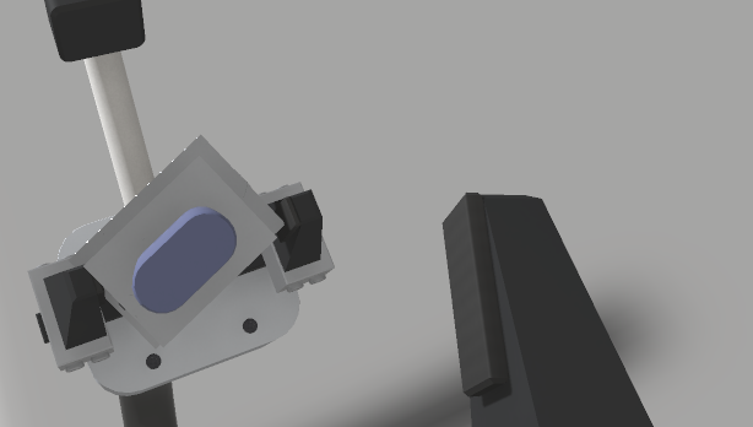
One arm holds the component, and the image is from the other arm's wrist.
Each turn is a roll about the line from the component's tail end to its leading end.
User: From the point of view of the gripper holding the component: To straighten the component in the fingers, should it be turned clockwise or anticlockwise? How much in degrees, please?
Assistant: anticlockwise, 26 degrees

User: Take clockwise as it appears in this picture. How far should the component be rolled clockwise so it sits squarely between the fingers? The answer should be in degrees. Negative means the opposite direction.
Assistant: 26

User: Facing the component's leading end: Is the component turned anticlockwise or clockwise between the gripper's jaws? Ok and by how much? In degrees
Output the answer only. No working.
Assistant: anticlockwise, 26 degrees
